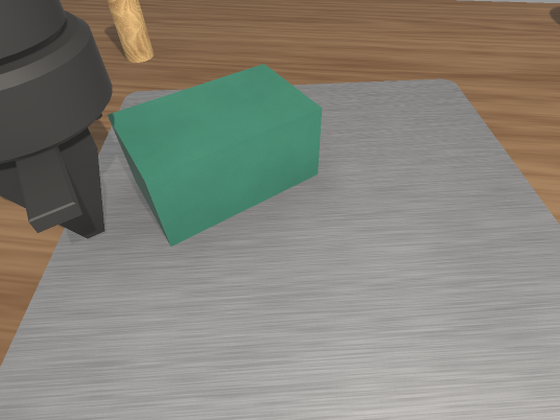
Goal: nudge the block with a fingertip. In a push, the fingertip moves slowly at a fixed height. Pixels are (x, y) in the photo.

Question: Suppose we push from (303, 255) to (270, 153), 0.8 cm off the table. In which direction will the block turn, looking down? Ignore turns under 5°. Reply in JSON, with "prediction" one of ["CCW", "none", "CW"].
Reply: {"prediction": "CCW"}

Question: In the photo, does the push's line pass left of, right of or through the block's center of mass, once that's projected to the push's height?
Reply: Right of it

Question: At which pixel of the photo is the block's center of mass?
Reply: (221, 147)

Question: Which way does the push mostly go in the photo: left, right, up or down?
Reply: up
